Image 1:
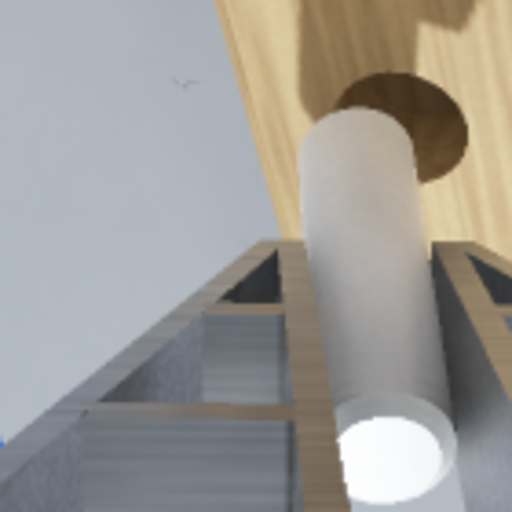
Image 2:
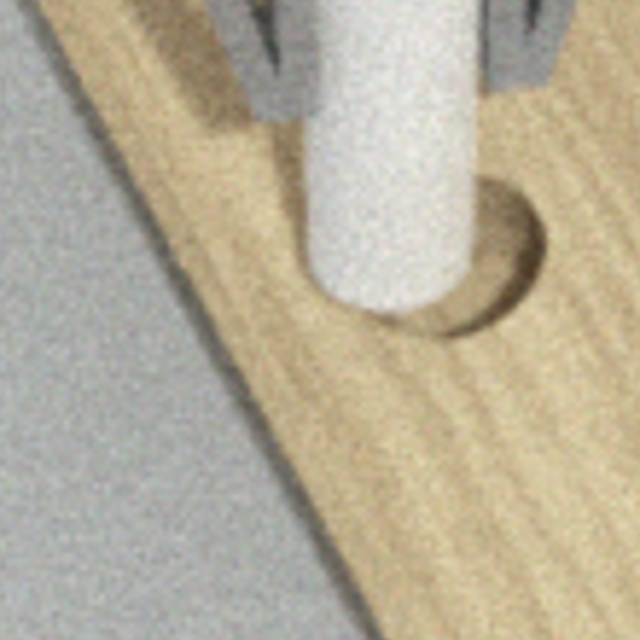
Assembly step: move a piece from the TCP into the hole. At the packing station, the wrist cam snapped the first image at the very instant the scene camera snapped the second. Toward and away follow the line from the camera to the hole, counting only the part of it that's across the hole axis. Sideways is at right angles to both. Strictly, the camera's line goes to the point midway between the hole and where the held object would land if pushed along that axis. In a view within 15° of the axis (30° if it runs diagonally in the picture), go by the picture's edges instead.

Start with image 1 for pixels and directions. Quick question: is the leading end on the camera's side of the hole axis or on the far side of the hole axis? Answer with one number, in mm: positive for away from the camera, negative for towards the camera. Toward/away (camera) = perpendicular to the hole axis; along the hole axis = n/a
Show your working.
Image 1: leading end at (355, 150), hole at (399, 129)
Image 2: leading end at (390, 260), hole at (450, 255)
Let g be the gap along the axis, d the offset away from image 1's camera, and s the offset to the right in image 1
s ≈ -3.3 mm
In image 1 it looks 3.1 mm out along the axis: 0.61 g + 0.79 d + 0.01 s = 3.1
In image 2 it looks 1.3 mm out along the axis: 0.54 g - 0.79 d - 0.29 s = 1.3
Solving: g = 3.0 mm, d = 1.6 mm
So: 1.6
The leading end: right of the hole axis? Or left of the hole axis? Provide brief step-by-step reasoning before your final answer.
Leading end at (355, 150), hole at (399, 129)
Gap along the axis ≈ 3.0 mm
Pushed straight in, it lands at (361, 132)
Its miss has a component of 35.4 px left
Scale that way ≈ 10.65 px/mm
Offset = 35.4 / 10.65 = 3.3 mm
So: Left
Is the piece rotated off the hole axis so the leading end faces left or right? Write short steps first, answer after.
Leading end at (355, 150)
30 mm back along its center line: (374, 346)
If it were straight, that would be at (279, 369)
The difference has a component of 82.8 px right
At about 12.51 px/mm, that's 82.8 / 12.51 = 6.6 mm
Its tail end leans asin(6.6 / 30) = 13° that way, so its leading end points left
So: Left
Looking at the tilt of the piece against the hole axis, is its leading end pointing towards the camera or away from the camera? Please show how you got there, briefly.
Leading end at (355, 150)
30 mm back along its center line: (374, 346)
If it were straight, that would be at (279, 369)
The difference has a component of 42.1 px towards the camera
At about 8.85 px/mm, that's 42.1 / 8.85 = 4.8 mm
Its tail end leans asin(4.8 / 30) = 9° that way, so its leading end points away from the camera
So: Away
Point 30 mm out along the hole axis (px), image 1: (331, 344)
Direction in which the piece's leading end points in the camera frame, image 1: [-0.01, -0.55, 0.83]
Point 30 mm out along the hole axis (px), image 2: (346, 17)
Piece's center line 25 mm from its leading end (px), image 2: (393, 7)
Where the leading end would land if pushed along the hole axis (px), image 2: (400, 282)
